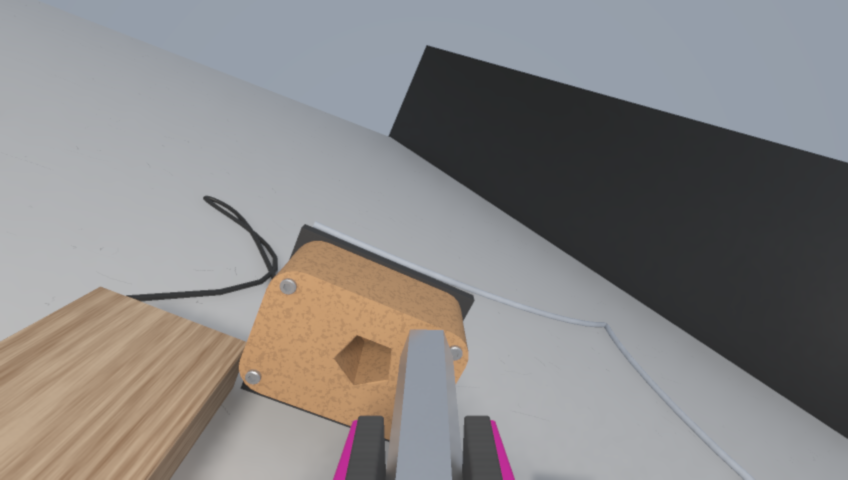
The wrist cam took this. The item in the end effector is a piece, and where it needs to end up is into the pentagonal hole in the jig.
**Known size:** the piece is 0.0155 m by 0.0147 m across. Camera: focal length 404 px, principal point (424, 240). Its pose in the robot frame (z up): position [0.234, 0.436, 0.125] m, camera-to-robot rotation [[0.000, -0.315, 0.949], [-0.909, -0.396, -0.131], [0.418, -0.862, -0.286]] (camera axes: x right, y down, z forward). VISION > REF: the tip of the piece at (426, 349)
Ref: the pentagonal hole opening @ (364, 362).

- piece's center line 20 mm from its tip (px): (425, 396)
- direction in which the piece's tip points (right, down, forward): [0.02, -0.31, 0.95]
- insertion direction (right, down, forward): [0.00, -0.31, 0.95]
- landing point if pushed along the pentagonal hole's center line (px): (426, 344)
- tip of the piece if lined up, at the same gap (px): (363, 368)
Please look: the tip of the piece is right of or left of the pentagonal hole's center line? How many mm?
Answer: 18 mm right
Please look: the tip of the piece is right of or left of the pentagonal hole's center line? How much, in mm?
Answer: 18 mm right
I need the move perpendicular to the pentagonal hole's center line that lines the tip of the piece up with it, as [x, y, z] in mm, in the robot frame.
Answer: [0.0, 14.3, -13.5]
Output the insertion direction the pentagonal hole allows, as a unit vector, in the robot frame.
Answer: [1.00, 0.00, 0.00]
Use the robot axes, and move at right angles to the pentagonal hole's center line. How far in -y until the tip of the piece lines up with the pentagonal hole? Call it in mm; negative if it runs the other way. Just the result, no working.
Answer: -14
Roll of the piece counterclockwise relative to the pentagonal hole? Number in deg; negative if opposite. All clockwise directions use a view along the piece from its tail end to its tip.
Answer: 24.7
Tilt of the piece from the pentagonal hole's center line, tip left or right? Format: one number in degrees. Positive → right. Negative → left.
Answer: 1.0
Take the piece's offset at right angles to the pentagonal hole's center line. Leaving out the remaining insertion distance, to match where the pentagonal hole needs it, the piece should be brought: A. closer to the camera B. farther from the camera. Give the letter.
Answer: B
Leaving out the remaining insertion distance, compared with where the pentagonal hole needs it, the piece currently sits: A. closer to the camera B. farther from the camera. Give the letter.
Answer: A
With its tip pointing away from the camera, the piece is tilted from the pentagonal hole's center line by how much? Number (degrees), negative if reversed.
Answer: 0.3
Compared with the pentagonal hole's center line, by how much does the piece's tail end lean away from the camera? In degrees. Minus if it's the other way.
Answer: -0.3
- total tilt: 1.0 degrees
